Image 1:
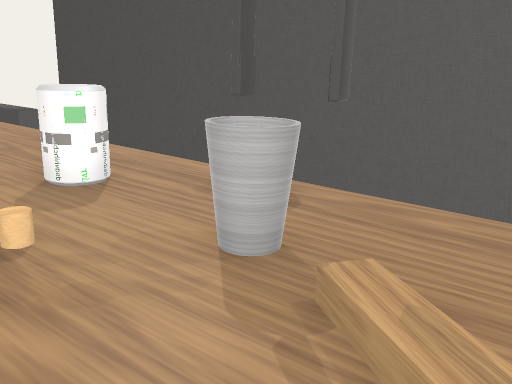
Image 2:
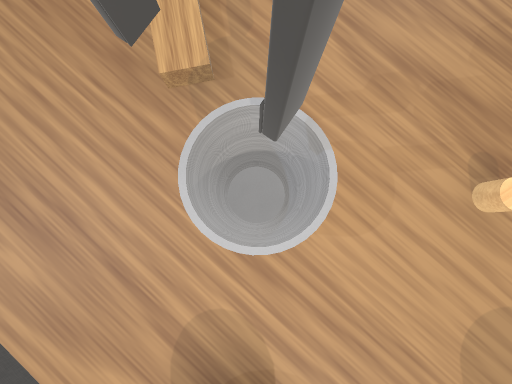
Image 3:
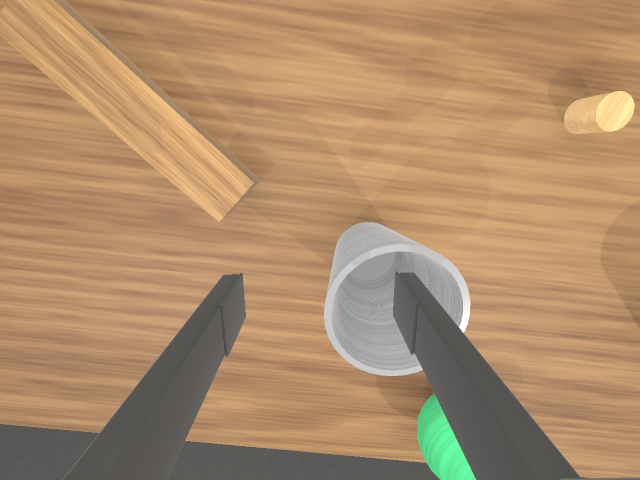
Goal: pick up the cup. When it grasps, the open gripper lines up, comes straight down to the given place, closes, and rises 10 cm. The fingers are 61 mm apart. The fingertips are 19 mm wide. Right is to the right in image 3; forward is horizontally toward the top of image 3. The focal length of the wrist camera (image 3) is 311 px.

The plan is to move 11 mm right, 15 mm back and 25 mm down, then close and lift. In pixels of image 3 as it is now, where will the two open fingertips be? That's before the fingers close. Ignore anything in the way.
(279, 301) and (401, 299)

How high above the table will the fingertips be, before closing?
92 mm

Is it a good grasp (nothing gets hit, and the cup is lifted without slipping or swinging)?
Yes.

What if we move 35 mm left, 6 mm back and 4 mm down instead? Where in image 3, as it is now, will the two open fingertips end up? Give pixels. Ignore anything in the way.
(163, 304) and (307, 302)

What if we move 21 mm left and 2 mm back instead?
(194, 300) and (342, 299)

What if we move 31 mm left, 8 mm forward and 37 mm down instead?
(198, 248) and (317, 247)
